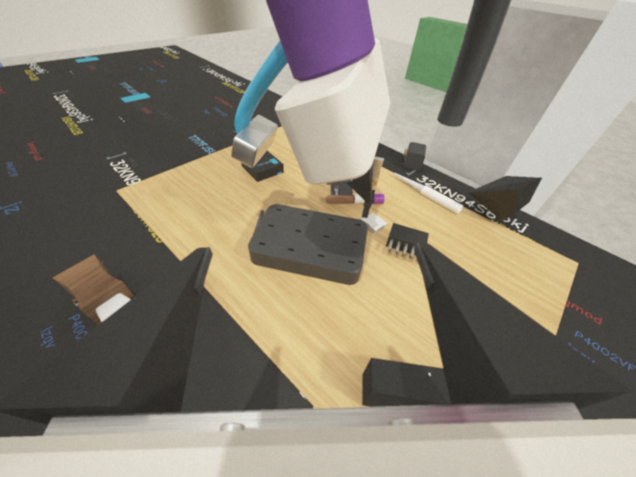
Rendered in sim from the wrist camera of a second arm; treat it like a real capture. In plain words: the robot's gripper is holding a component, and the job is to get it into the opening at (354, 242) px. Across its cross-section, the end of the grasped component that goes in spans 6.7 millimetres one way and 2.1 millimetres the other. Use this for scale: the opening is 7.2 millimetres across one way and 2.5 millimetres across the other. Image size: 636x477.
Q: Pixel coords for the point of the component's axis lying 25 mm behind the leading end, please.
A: (368, 199)

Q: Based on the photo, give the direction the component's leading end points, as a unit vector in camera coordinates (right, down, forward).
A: [-0.05, 0.69, 0.73]

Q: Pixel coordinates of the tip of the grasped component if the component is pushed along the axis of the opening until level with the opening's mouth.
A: (363, 223)

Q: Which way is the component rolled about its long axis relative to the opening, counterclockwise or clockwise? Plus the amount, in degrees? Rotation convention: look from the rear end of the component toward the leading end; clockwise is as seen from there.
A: Can't tell exactly from this view: probably between 30 degrees clockwise and 21 degrees counterclockwise. I'd look again from closer, or from another side.

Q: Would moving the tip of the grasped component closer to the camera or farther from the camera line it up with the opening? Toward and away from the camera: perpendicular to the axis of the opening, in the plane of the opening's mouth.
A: Closer

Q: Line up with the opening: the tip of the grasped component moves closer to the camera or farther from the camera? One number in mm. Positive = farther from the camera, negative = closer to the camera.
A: -30.6
